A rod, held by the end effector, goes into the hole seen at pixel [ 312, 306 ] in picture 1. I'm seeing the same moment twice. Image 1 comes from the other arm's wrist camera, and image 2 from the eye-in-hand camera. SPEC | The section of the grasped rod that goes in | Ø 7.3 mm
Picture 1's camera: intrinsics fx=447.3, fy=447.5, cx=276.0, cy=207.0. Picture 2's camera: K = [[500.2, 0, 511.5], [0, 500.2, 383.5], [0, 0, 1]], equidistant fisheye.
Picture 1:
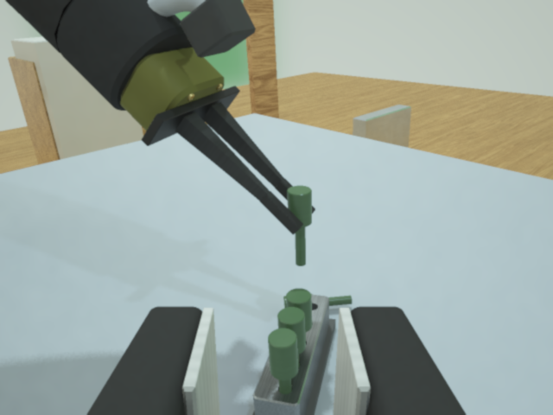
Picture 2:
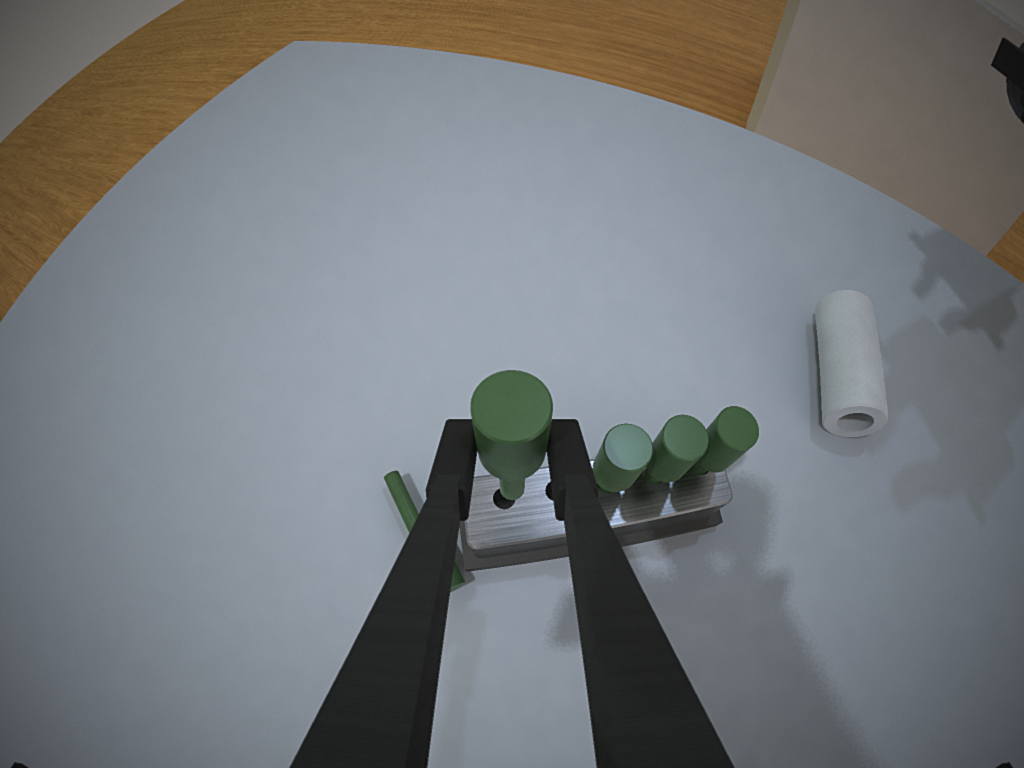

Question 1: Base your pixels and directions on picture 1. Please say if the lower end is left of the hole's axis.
yes
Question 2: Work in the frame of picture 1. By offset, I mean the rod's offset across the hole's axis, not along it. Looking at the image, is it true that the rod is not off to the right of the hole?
Yes
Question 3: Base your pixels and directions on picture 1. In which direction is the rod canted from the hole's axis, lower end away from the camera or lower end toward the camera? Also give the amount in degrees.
0 deg
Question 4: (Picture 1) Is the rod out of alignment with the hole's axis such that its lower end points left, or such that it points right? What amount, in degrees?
left, 1 deg
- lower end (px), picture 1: (300, 263)
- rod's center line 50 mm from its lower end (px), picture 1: (299, 198)
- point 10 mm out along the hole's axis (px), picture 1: (312, 295)
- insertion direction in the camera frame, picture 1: [0.05, 0.91, 0.42]
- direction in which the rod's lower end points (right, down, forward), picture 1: [0.04, 0.91, 0.42]
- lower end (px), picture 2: (512, 488)
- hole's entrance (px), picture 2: (504, 498)
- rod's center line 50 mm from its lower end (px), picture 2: (511, 417)
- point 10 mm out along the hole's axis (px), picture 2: (503, 491)
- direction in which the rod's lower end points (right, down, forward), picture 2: [0.00, 0.48, 0.88]
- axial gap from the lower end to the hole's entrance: 3.73 cm
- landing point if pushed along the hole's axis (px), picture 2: (512, 516)
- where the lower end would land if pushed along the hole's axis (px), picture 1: (302, 307)
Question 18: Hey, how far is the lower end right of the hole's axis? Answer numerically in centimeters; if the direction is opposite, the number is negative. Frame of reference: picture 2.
0.30
